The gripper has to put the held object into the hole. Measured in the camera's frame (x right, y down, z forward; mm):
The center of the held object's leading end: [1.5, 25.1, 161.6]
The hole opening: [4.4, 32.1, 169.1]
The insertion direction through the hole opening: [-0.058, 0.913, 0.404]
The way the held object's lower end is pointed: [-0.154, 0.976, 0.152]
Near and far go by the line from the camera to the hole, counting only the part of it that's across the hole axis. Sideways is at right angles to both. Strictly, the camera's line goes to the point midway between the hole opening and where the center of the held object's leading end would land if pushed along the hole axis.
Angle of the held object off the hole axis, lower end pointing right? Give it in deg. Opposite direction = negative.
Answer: -5

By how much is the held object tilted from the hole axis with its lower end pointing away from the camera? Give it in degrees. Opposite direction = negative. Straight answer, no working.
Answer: -15

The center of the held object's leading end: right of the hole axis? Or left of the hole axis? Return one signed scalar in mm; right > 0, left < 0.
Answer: -3.2

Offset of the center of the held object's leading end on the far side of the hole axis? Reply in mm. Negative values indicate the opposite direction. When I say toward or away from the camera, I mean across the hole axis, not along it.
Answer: -4.3
